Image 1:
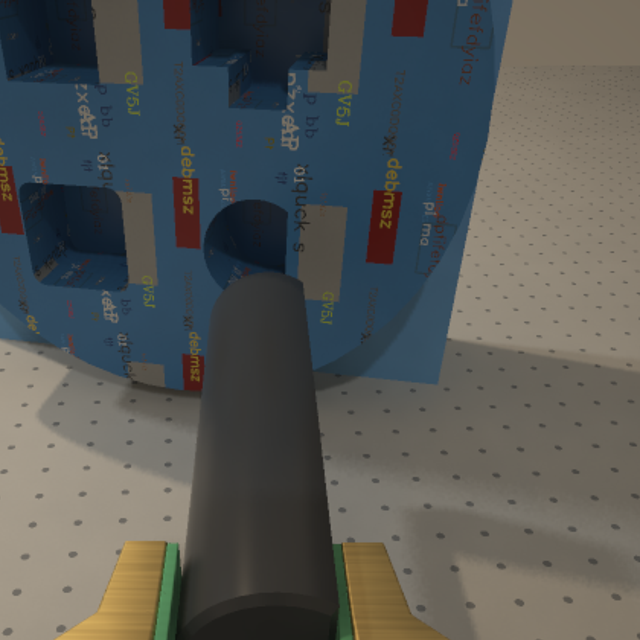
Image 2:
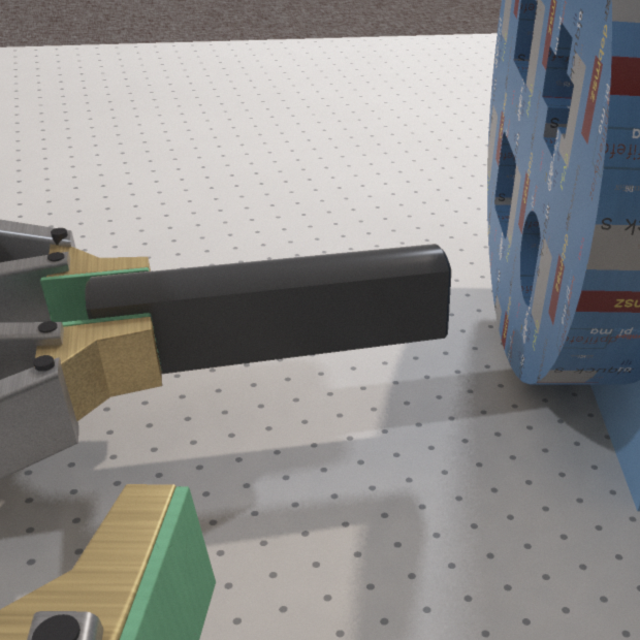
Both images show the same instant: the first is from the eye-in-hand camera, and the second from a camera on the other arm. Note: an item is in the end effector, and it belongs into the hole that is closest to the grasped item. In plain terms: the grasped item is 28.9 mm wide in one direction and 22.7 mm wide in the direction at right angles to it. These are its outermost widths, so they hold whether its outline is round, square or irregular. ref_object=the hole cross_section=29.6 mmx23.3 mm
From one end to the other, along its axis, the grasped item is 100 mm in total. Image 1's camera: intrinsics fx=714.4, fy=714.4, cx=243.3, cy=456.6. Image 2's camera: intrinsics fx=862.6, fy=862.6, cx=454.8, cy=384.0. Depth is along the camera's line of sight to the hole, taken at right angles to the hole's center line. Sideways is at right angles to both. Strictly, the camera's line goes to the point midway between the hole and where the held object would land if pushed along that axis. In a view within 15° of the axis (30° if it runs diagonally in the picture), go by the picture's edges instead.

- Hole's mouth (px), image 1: (255, 253)
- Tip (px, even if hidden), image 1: (267, 324)
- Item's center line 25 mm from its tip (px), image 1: (268, 378)
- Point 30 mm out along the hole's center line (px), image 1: (232, 298)
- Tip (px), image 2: (443, 290)
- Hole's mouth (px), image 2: (530, 258)
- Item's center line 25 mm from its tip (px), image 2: (362, 299)
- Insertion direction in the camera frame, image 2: [0.99, 0.00, 0.14]
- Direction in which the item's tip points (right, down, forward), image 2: [0.96, -0.14, 0.26]
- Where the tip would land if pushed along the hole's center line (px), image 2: (531, 292)
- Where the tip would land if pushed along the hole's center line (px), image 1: (284, 280)
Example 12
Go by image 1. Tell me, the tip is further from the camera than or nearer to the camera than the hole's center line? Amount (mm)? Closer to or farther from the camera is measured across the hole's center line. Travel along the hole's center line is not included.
4 mm further
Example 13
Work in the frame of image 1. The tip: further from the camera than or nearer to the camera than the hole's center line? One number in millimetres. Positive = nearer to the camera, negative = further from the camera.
-4
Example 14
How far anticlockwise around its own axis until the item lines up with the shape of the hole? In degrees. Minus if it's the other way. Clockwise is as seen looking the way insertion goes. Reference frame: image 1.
0
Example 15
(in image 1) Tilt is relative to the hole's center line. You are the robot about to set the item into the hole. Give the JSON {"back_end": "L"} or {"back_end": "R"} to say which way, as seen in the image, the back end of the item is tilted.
{"back_end": "R"}
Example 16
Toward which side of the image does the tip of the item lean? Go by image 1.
Left
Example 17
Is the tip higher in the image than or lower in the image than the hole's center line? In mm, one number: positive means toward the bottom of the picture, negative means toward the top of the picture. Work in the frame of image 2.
10
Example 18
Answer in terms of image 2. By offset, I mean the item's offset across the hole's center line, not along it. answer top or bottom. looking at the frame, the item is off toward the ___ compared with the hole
bottom
